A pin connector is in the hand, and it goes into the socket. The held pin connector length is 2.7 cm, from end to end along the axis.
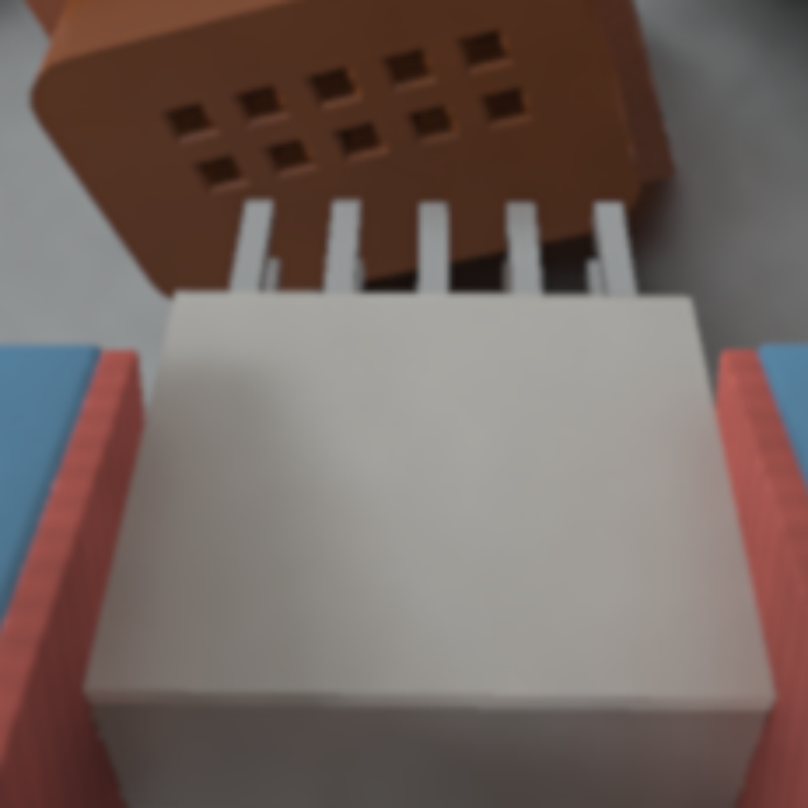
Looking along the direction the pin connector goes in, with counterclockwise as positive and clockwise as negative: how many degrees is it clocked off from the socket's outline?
-18°

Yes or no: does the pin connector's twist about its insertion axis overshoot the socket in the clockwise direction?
Yes

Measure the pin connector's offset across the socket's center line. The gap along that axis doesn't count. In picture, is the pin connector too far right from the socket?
Yes

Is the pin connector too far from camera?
Yes
